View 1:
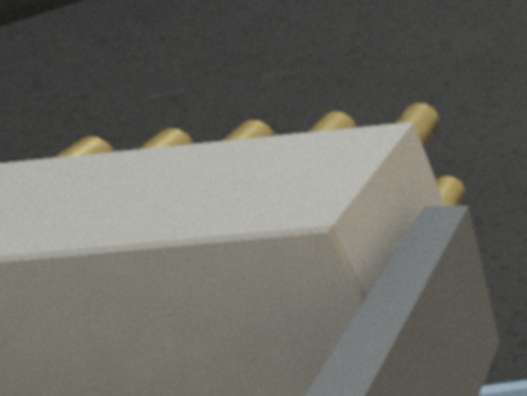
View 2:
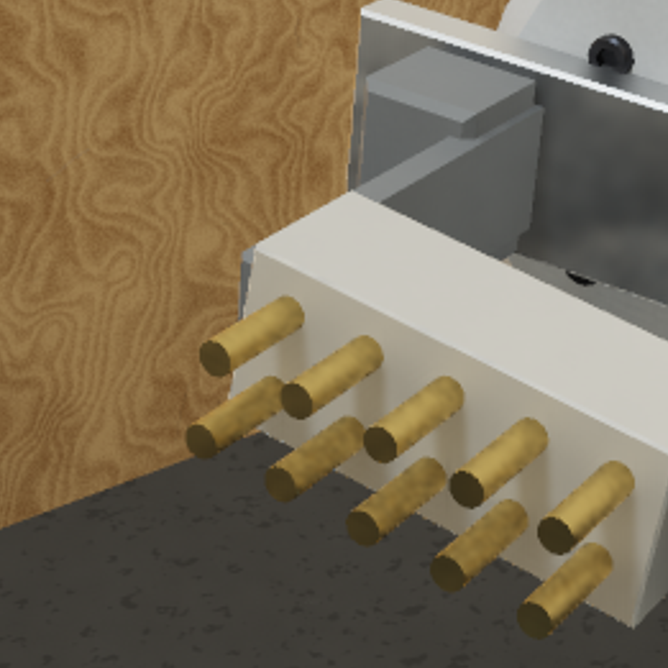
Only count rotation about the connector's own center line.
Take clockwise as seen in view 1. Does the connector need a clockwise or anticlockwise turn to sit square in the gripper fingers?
clockwise
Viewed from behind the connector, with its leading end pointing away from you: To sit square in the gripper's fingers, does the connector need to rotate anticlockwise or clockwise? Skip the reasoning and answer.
clockwise
